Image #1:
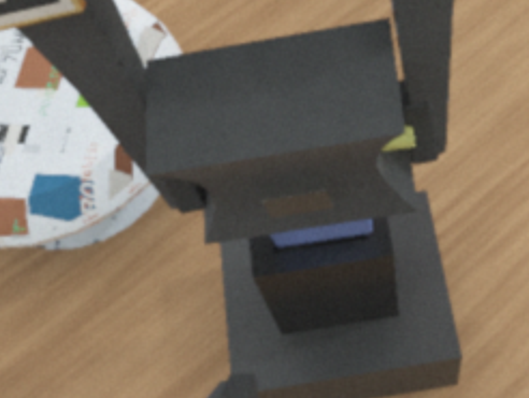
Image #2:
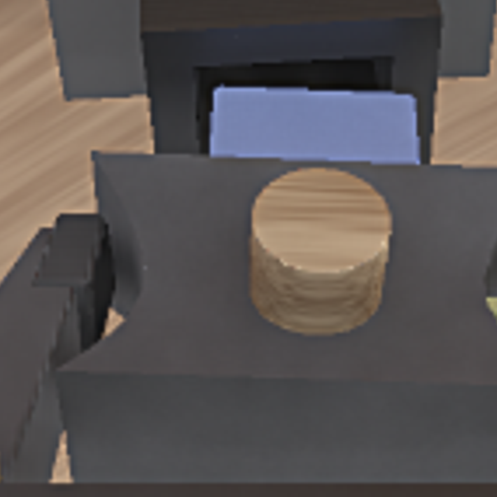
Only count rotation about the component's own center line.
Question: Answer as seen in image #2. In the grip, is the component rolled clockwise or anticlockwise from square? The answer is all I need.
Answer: Clockwise
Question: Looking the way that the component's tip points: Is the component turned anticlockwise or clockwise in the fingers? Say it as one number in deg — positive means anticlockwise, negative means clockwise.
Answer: -3
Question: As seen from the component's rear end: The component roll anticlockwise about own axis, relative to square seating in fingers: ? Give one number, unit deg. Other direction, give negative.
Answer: -3
